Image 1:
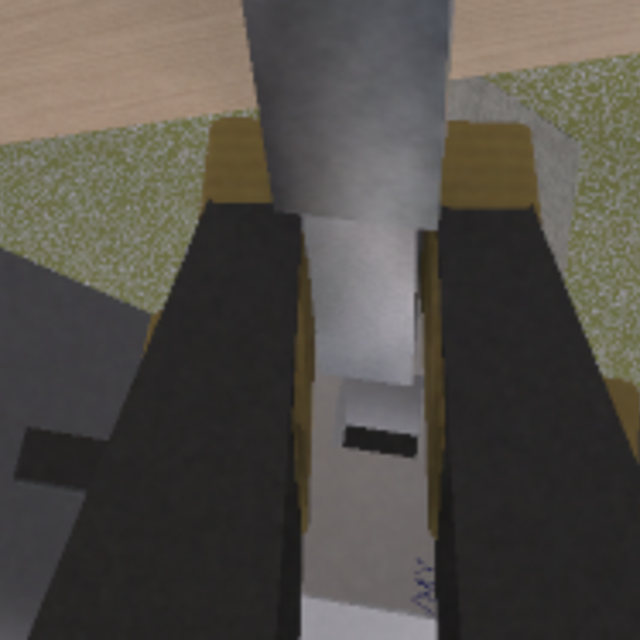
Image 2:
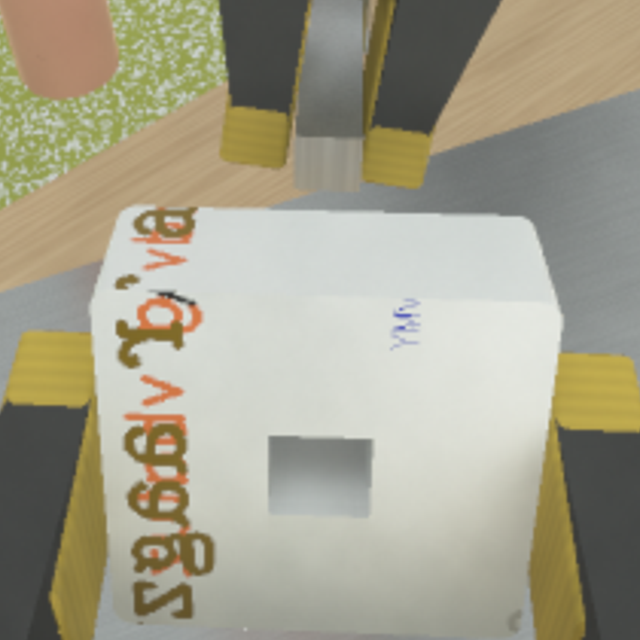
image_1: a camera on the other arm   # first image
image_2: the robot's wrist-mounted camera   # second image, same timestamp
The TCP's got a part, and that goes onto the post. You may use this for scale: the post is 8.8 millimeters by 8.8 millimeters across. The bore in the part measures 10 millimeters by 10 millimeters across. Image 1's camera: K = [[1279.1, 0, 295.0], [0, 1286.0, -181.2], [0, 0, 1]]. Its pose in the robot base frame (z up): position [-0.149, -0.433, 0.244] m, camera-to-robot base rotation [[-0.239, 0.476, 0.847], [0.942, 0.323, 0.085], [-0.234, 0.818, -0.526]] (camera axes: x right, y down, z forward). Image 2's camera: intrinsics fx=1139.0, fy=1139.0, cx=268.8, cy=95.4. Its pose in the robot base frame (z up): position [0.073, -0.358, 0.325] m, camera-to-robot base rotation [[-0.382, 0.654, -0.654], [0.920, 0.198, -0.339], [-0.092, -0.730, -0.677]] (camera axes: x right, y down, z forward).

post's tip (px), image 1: (371, 333)
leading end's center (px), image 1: (378, 410)
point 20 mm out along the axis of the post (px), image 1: (374, 403)
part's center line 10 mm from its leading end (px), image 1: (378, 450)
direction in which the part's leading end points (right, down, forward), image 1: [-0.05, -0.78, -0.62]
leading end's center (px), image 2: (320, 377)
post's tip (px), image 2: (327, 164)
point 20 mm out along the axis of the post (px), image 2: (324, 270)
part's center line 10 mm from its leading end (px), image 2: (319, 441)
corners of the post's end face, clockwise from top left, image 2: (294, 136), (363, 139), (359, 192), (293, 189)
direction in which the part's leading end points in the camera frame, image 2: [0.05, -0.43, 0.90]
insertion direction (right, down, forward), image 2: [0.06, -0.56, 0.82]
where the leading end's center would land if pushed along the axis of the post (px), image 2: (326, 185)
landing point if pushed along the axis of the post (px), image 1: (375, 297)

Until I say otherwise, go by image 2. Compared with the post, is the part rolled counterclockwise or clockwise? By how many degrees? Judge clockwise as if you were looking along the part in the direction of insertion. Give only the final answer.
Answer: counterclockwise, 1°

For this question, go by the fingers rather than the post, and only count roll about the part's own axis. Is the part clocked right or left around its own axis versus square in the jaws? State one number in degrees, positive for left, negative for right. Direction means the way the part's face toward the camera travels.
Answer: 0

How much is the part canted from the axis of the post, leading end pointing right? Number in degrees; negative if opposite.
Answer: -1

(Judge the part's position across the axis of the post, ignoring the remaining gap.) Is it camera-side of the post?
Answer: No.

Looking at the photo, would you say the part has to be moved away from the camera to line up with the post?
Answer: No

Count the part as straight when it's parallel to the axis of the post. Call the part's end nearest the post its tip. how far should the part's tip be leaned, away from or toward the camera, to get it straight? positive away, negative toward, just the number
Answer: -9°

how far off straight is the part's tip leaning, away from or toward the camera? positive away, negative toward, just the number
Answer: +9°

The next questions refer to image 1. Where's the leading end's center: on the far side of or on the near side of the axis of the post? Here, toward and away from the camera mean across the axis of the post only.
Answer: far side

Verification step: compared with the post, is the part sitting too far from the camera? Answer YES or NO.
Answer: YES
